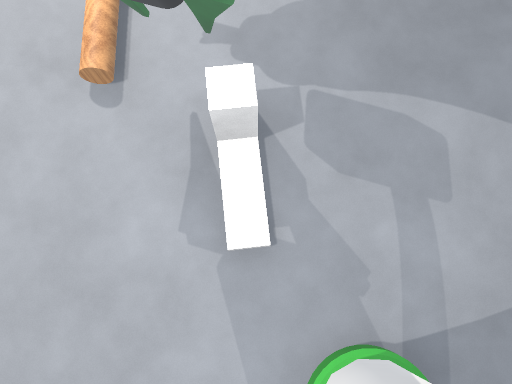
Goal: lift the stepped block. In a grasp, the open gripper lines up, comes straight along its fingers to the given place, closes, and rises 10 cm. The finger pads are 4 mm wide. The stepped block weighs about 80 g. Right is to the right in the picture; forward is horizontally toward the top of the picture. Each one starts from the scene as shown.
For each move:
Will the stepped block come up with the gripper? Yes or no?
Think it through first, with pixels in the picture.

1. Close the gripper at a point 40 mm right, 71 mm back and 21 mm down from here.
Open fingertips: (207, 120) and (263, 136)
Their height above the table: 37 mm
Way in: clear.
The fingers overlap it by 19 mm from their tips.
They only catch its edge, so the first finger pushes it aside.
Answer: No

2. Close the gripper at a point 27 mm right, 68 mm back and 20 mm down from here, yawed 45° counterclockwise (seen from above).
Open fingertips: (189, 137) and (242, 111)
Their height above the table: 39 mm
Way in: a finger hits the stepped block at (247, 104).
Answer: No
